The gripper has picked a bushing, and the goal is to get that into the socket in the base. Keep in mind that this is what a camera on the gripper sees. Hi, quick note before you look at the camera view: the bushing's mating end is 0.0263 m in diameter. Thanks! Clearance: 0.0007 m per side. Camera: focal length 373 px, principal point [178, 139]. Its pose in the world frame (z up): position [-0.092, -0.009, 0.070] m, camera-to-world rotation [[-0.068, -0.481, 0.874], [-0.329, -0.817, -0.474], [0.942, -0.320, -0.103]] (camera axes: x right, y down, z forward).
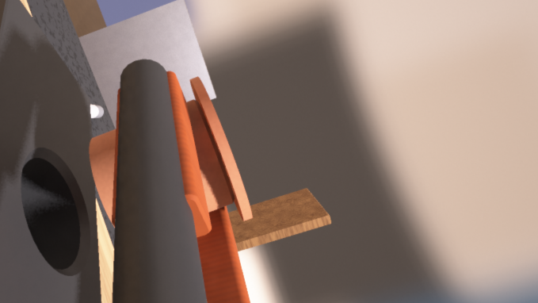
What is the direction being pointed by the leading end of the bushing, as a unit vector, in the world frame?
[-0.07, 0.00, -1.00]
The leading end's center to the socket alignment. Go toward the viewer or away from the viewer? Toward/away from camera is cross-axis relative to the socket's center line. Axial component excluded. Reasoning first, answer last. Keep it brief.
Leading end at [113, 187], socket at [60, 209]
Gap along the axis ≈ 14.0 mm
Pushed straight in, it lands at [60, 205]
Its miss has a component of 1.6 px away from the viewer
Scale that way ≈ 1.87 px/mm
Offset = 1.6 / 1.87 = 0.9 mm
Answer: Toward
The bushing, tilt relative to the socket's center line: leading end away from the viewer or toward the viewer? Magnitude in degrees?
3° toward
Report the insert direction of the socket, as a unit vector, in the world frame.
[0.00, 0.00, -1.00]
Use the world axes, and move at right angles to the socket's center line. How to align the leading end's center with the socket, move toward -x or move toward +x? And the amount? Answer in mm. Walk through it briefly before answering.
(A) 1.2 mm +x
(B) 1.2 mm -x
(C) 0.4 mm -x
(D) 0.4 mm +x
Move toward the bottom of the picture ≈ 0.8 mm, along [-0.54, -0.84, 0.00]
Move away from the viewer ≈ -0.9 mm, along [0.84, -0.54, 0.00]
x: 0.8 × -0.54 + -0.9 × 0.84 = -1.2 mm
Answer: B
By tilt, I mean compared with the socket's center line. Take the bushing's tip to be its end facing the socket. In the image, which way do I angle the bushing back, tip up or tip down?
Tip up
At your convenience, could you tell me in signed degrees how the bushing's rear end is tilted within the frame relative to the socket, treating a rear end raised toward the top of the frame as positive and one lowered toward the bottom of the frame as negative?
+2°
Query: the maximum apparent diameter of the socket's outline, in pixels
115
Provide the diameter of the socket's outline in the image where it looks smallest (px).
53
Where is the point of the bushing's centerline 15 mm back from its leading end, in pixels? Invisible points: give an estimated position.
[171, 166]
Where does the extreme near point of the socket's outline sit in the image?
[31, 219]
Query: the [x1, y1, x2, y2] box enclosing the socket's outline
[26, 155, 86, 266]
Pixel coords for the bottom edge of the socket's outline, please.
[77, 264]
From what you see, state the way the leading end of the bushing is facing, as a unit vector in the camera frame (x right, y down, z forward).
[-0.93, 0.35, 0.05]
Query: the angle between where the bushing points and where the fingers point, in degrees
96
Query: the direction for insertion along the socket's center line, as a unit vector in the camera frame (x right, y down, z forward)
[-0.94, 0.32, 0.10]
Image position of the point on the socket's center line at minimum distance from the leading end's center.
[113, 191]
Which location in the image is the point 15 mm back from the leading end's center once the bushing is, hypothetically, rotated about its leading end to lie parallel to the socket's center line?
[171, 168]
